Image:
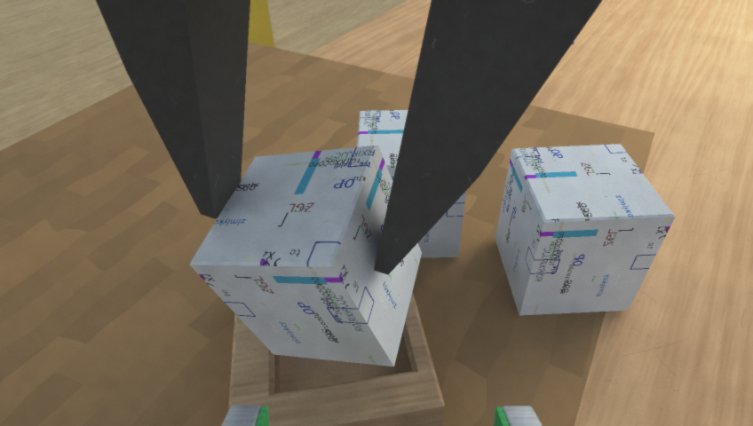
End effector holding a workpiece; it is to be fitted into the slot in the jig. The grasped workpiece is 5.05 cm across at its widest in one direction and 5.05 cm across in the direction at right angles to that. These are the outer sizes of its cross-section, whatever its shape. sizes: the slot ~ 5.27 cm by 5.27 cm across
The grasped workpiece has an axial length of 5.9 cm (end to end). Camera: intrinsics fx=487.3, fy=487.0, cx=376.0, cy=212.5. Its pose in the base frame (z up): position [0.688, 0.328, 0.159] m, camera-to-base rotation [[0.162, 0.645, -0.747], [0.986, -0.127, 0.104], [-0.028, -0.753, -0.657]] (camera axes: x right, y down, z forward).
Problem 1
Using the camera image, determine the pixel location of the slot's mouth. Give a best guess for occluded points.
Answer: (337,322)
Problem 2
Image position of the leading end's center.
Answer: (350,303)
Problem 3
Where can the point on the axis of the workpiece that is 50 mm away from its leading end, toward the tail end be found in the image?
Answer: (298,220)
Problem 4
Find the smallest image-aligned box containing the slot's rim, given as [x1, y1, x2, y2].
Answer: [273, 268, 412, 390]
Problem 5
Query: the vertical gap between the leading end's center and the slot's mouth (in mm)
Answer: 12 mm
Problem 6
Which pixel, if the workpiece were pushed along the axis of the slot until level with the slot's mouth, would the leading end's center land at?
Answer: (352,321)
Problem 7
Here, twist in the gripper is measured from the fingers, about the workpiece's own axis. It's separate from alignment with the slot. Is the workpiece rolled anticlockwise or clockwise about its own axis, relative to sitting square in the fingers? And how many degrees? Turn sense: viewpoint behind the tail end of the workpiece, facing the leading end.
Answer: anticlockwise, 3°
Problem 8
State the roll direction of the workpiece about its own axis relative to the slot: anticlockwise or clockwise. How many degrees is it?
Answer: clockwise, 25°
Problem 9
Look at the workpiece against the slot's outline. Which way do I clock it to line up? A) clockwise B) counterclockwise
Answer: B
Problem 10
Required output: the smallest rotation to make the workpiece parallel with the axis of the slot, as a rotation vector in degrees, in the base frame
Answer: [-17, -1, 0]
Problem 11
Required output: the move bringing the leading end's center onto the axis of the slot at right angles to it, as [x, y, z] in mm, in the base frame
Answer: [-0.6, -6.4, 0.0]
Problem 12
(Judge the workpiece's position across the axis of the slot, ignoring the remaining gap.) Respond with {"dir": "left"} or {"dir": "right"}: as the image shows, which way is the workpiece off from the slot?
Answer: {"dir": "right"}
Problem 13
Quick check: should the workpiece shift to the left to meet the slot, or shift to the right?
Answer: It should shift to the left.
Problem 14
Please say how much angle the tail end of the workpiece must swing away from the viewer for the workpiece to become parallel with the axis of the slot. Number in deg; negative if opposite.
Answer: 1
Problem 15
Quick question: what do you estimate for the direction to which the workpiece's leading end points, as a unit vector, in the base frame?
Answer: [-0.01, 0.29, -0.96]
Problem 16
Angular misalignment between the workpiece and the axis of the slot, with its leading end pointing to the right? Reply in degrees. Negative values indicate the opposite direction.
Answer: 17
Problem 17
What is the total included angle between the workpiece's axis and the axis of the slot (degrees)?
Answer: 17°
